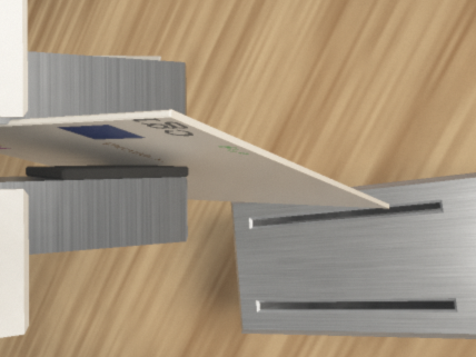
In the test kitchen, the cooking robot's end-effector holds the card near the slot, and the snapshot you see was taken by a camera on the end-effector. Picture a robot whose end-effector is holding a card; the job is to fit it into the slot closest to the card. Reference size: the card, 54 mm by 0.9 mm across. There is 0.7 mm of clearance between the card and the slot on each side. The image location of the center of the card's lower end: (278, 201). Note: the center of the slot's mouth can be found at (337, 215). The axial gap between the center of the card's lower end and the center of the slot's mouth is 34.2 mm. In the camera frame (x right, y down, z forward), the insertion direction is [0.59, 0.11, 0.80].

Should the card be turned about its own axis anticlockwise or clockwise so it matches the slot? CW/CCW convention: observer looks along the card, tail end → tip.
Anticlockwise

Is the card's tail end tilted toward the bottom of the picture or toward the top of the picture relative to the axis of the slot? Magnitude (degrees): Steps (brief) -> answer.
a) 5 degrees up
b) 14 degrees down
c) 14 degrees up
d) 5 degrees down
Tip at (278, 201)
50 mm back along its center line: (162, 166)
If it were straight, that would be at (164, 190)
The difference has a component of 23.9 px toward the top of the picture
At about 5.38 px/mm, that's 23.9 / 5.38 = 4.4 mm
Its tail end leans asin(4.4 / 50) = 5° that way, so its tip points toward the bottom of the picture
Final answer: a

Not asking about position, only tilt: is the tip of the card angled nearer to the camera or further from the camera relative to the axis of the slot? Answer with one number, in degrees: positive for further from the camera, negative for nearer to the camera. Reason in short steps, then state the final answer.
If it were straight, the card would be seen about 24° from end-on
It's seen about 26° from end-on
Its tail end leans 26 - 24 = 2° further from the camera, so its tip points nearer to the camera
Final answer: -2

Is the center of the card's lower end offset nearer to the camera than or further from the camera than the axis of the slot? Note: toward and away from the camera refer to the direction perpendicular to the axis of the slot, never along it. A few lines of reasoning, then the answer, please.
Tip at (278, 201), slot at (337, 215)
Gap along the axis ≈ 34.2 mm
Pushed straight in, it lands at (326, 206)
Its miss has a component of 11.0 px further from the camera
Scale that way ≈ 3.37 px/mm
Offset = 11.0 / 3.37 = 3.3 mm
Final answer: Further

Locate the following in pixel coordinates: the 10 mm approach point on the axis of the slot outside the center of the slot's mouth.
(325, 214)
